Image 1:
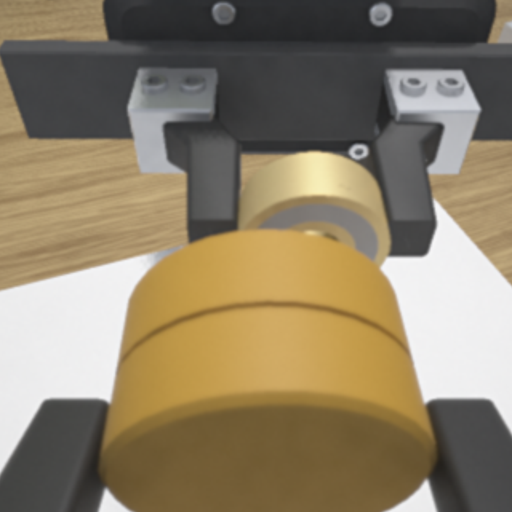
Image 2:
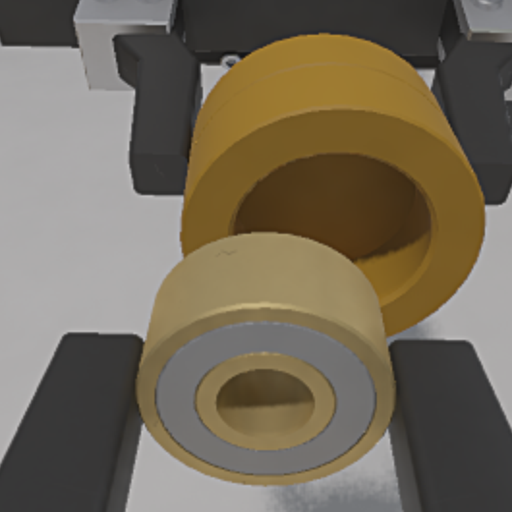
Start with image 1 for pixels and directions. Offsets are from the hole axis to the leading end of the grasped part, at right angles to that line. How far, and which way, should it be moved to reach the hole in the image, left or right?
9 mm left
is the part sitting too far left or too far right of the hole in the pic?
too far right
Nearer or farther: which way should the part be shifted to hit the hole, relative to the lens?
Nearer
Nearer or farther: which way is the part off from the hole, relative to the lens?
Farther
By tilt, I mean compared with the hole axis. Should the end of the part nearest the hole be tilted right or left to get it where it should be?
right
